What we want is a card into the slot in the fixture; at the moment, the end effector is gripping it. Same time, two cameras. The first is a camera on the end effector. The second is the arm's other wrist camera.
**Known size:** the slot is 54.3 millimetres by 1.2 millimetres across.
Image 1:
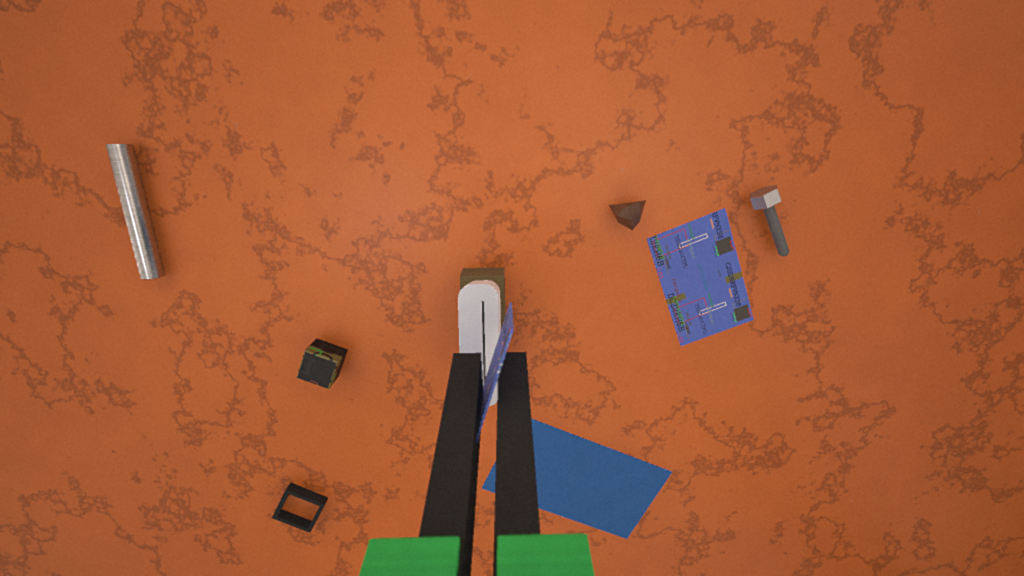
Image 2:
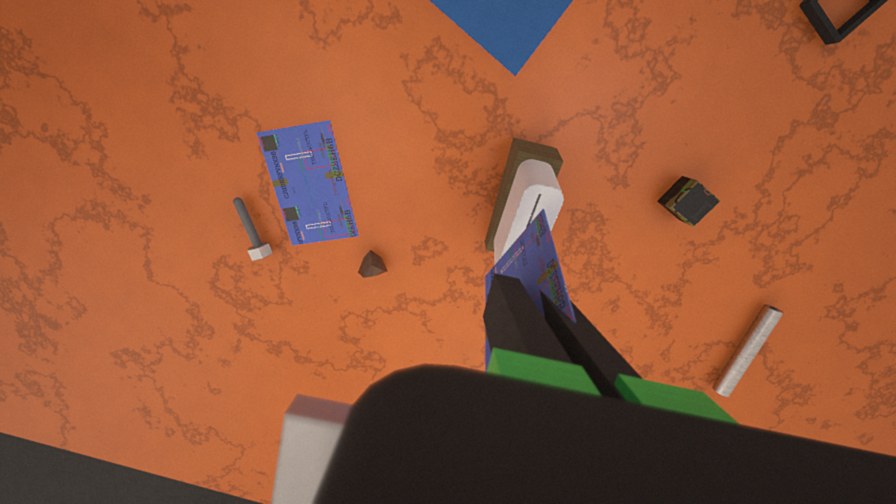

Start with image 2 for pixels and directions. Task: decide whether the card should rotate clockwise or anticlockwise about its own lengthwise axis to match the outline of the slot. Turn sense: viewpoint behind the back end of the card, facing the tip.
anticlockwise
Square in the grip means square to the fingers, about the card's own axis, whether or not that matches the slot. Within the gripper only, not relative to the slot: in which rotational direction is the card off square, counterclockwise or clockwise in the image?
Clockwise
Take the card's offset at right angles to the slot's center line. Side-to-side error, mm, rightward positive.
-7.0 mm
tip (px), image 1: (495, 349)
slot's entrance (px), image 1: (483, 349)
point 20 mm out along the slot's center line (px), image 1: (481, 358)
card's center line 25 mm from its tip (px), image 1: (493, 361)
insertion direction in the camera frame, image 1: [-0.01, -0.07, 1.00]
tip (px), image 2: (512, 244)
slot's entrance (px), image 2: (524, 235)
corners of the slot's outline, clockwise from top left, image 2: (538, 195), (540, 196), (511, 270), (509, 270)
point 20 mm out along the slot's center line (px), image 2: (527, 255)
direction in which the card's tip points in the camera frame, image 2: [0.08, -0.56, 0.83]
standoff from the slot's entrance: 9.3 mm
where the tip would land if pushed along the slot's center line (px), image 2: (511, 235)
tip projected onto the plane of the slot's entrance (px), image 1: (496, 346)
